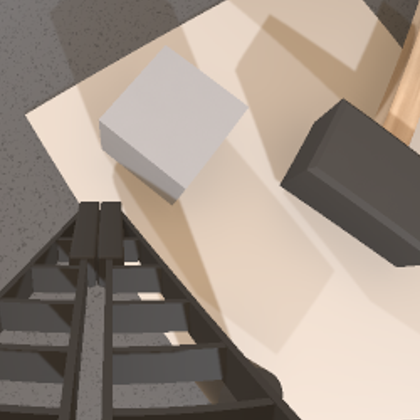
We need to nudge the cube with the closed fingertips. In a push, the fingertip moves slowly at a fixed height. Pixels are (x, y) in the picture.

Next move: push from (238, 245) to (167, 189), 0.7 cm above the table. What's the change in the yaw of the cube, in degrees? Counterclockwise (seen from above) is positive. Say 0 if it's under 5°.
-16
